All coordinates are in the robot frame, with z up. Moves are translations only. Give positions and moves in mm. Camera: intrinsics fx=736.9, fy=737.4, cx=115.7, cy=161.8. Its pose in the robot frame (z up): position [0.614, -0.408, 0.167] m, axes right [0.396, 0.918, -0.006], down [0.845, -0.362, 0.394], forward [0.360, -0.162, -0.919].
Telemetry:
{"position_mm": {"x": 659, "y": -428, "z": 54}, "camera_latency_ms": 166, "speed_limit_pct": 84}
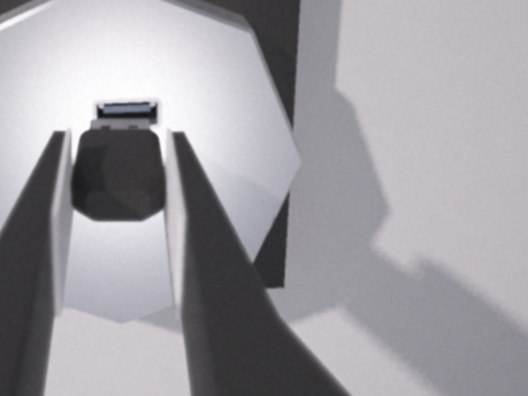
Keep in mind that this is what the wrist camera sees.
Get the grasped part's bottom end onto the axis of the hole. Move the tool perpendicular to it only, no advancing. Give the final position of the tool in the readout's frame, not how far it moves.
{"x": 658, "y": -426, "z": 54}
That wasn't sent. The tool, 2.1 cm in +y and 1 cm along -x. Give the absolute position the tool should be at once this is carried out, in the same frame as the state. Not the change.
{"x": 649, "y": -407, "z": 54}
